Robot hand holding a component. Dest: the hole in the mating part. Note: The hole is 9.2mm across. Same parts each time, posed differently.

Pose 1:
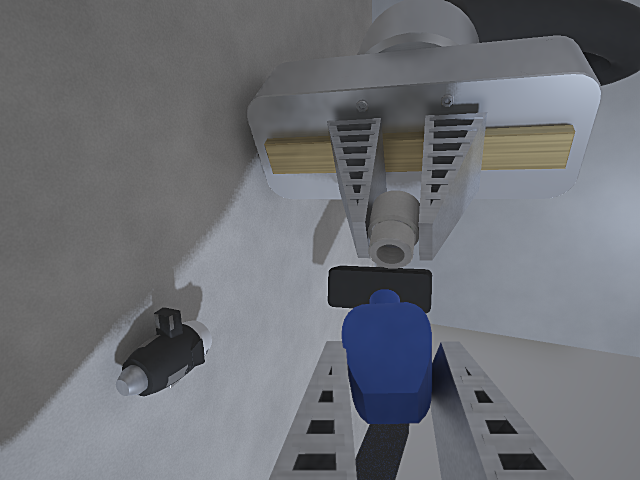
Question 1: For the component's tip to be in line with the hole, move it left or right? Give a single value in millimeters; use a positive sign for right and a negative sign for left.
0
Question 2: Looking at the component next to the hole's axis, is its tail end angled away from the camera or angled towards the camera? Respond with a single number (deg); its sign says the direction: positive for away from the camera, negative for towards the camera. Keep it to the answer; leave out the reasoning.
-9
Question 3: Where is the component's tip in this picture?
(384, 299)
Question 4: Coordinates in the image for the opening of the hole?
(390, 254)

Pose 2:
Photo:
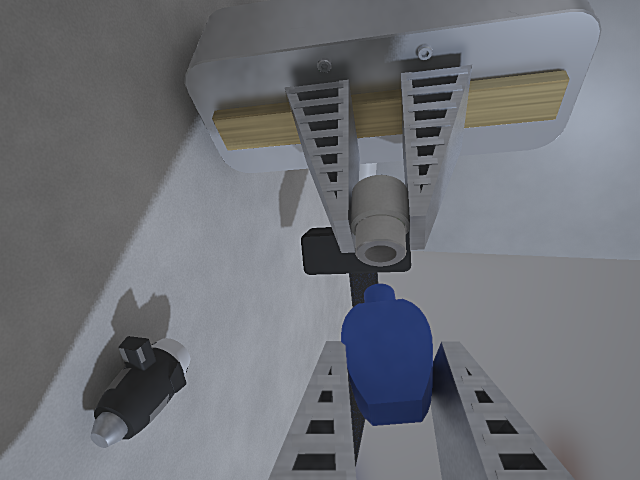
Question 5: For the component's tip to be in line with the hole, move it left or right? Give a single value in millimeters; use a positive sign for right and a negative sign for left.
1
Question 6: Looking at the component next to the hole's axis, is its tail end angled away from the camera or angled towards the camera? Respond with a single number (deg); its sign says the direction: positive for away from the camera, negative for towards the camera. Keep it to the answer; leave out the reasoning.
-11
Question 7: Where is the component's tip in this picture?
(378, 292)
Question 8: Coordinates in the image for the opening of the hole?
(380, 254)

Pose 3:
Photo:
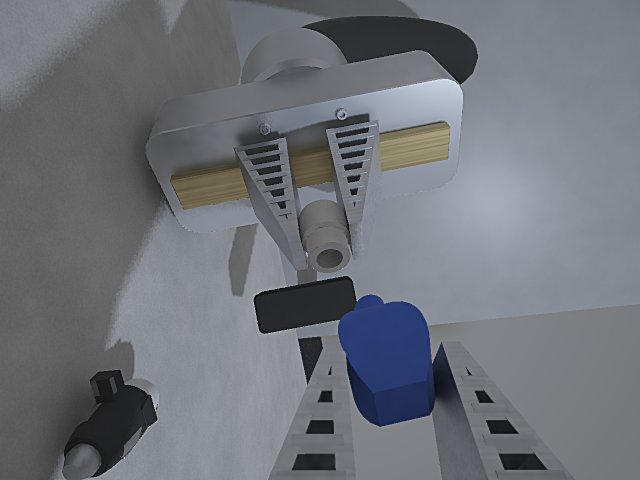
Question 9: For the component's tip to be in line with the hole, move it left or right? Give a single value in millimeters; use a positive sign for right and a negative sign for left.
-9
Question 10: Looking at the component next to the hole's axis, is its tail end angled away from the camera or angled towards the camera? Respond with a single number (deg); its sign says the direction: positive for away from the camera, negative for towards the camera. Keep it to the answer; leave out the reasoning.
-11
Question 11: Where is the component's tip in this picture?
(369, 305)
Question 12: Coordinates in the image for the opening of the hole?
(329, 258)
